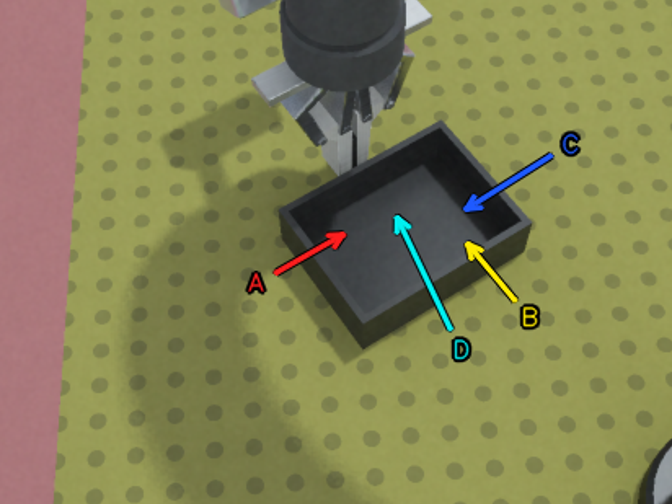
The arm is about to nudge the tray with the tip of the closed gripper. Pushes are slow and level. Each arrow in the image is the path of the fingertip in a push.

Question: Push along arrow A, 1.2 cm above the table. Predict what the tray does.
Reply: It slides, and turns clockwise by about 5° (seen from above).
